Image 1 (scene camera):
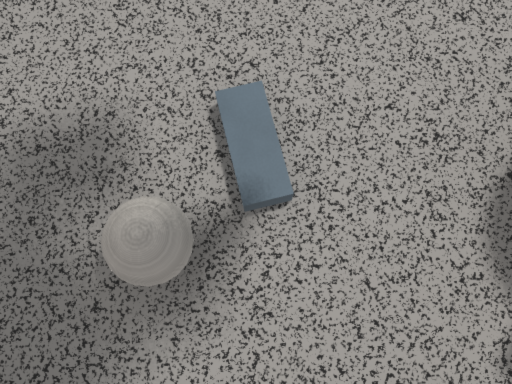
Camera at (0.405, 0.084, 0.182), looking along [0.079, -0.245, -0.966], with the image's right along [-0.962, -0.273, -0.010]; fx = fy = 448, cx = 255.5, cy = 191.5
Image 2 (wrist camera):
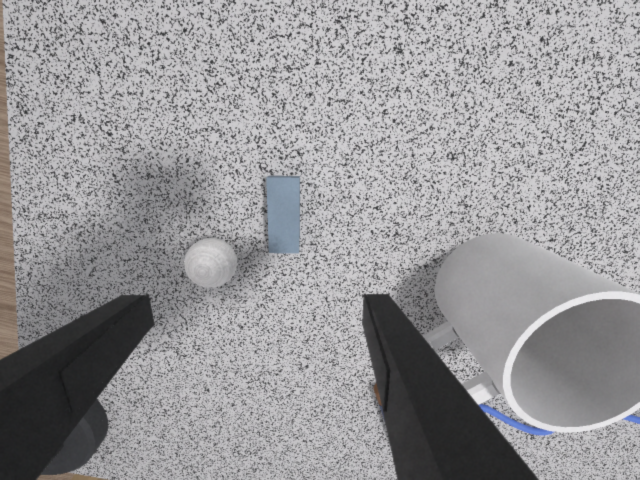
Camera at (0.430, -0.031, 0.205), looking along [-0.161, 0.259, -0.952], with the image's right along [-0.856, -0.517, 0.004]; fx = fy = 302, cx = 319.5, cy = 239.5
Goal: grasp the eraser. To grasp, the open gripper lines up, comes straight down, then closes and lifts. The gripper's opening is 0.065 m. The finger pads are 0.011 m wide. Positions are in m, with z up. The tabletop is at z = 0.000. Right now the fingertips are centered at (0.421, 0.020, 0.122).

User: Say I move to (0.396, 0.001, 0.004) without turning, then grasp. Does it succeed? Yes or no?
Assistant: No

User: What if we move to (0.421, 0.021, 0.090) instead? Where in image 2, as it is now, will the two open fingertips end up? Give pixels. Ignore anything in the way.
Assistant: (192, 270) and (350, 270)

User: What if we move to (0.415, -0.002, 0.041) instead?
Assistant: (255, 206) and (373, 206)
